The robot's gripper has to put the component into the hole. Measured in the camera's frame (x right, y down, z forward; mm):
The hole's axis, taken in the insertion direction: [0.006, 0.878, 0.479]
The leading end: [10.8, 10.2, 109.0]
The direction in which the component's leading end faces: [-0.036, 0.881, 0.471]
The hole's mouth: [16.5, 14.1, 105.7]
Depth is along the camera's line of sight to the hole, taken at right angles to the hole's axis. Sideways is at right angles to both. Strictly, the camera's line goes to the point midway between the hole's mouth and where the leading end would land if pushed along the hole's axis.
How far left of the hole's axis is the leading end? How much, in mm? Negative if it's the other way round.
6
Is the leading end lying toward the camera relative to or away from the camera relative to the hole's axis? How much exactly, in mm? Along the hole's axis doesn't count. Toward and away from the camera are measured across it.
Away, 4 mm
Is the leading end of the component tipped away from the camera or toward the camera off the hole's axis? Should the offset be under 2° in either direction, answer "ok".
ok
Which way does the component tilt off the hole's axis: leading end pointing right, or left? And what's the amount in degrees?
Left, 2°
